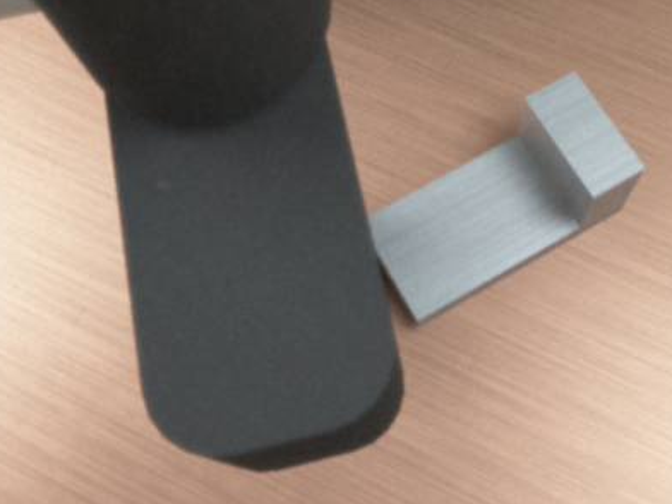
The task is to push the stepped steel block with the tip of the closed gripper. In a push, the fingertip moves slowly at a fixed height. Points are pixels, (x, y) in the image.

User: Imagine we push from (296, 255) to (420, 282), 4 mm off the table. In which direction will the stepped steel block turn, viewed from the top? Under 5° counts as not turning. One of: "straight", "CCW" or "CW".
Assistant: CCW
